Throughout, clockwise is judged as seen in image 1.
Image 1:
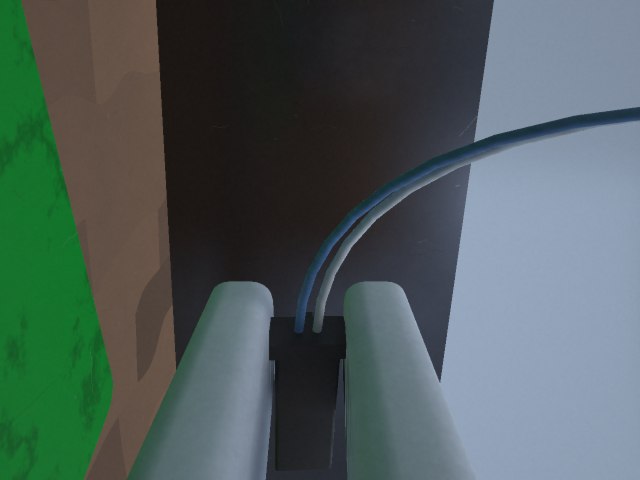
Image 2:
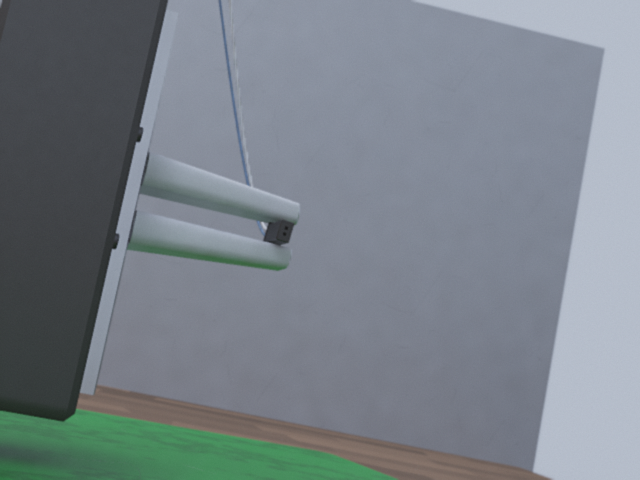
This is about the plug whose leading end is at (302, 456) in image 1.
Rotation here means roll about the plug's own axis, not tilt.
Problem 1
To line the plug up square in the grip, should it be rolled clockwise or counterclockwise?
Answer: clockwise
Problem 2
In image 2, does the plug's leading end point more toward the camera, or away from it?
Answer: toward
